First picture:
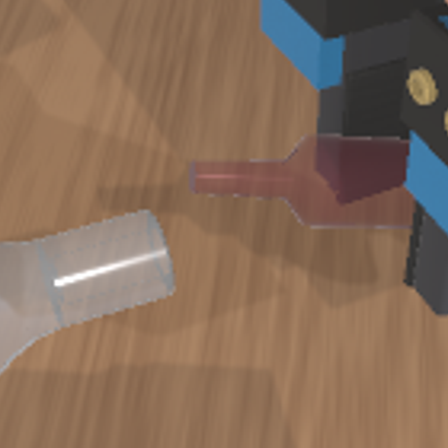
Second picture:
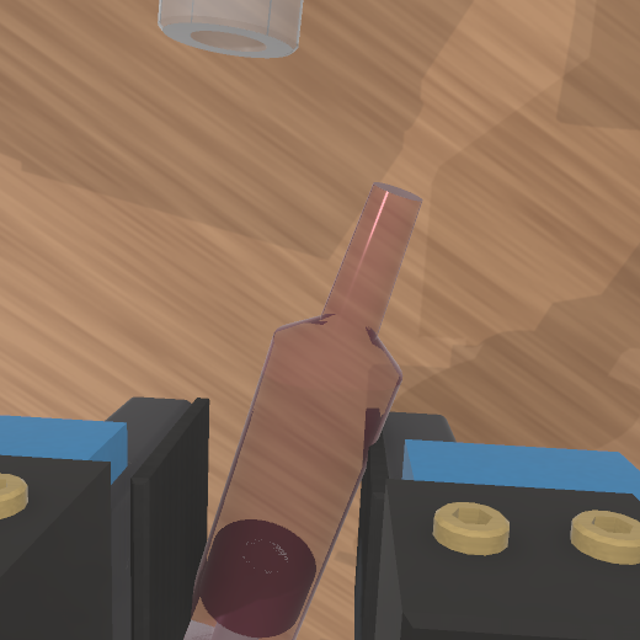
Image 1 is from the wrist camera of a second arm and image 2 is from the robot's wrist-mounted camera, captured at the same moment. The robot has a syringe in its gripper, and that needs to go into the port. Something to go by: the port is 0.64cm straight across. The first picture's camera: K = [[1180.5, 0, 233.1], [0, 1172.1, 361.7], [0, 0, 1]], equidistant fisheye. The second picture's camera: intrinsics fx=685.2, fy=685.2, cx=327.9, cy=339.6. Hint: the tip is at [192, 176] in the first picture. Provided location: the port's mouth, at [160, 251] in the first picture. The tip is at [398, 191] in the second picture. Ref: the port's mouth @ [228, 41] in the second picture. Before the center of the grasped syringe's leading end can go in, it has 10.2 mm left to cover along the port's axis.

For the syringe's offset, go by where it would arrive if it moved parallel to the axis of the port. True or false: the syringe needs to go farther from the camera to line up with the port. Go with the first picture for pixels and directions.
False
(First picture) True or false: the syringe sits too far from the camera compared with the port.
True
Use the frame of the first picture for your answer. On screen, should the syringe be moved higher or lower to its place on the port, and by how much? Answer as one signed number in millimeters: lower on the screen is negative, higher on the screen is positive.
-8.6 mm
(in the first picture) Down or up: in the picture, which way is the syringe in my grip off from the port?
up
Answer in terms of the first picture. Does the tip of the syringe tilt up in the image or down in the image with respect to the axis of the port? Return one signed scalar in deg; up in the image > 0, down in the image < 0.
16.1
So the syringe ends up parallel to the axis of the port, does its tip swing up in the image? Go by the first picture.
No
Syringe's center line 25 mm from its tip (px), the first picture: [359, 182]
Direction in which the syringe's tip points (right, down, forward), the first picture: [-0.97, 0.01, -0.25]
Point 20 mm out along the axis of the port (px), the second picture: [207, 281]
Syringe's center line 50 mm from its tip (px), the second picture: [248, 601]
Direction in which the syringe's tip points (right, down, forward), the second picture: [0.31, -0.88, -0.37]
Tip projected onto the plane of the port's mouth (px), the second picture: [414, 72]
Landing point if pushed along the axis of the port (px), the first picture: [123, 195]
